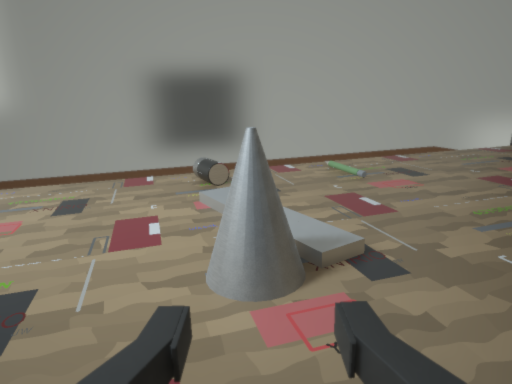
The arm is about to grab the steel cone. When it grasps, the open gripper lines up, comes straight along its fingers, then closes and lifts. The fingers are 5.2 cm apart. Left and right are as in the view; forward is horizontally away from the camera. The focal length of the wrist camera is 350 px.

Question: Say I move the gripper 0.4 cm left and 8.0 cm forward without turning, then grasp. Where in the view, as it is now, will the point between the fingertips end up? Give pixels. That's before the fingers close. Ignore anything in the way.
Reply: (252, 236)

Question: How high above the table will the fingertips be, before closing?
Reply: 3.9 cm

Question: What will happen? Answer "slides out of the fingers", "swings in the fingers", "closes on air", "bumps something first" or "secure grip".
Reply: closes on air
